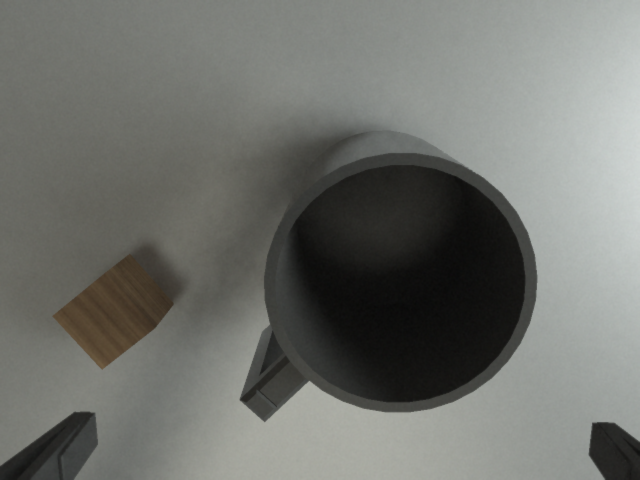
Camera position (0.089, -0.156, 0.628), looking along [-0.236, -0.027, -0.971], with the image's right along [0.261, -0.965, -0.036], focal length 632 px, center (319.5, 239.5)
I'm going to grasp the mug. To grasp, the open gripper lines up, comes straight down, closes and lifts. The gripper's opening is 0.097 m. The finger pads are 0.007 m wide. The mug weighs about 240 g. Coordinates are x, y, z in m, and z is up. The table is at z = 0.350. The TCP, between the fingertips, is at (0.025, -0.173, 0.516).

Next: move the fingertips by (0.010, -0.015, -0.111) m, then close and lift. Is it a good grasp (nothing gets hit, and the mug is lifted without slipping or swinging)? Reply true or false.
true

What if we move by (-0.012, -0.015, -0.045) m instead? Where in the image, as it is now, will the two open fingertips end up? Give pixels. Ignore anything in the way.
(206, 395) and (564, 402)
